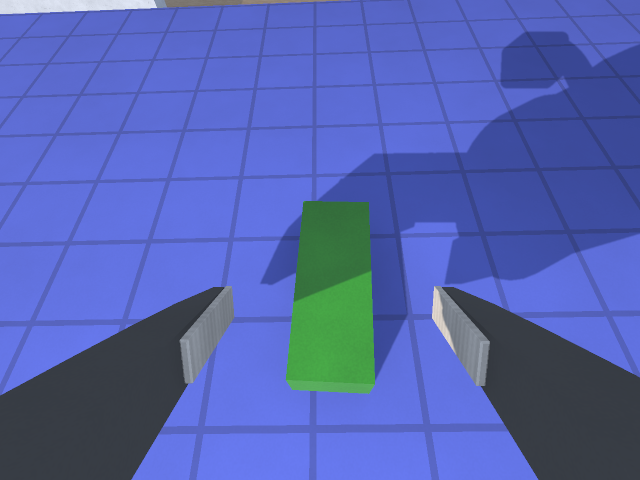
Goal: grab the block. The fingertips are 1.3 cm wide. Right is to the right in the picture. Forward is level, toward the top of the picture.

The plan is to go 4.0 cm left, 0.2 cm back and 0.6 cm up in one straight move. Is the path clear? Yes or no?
No
